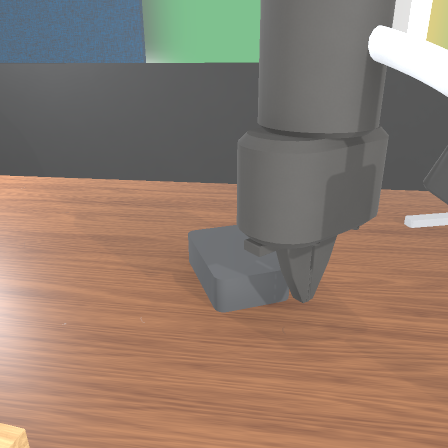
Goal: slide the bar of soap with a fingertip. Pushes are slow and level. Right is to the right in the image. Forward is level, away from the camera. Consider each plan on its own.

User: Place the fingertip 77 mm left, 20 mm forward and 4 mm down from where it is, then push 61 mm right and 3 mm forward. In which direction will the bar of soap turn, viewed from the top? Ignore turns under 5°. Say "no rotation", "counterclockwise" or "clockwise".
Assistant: counterclockwise

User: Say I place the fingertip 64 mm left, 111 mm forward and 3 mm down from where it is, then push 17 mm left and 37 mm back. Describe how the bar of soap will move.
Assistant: It slides, and turns counterclockwise by about 20° (seen from above).

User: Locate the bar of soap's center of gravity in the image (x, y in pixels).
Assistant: [235, 262]
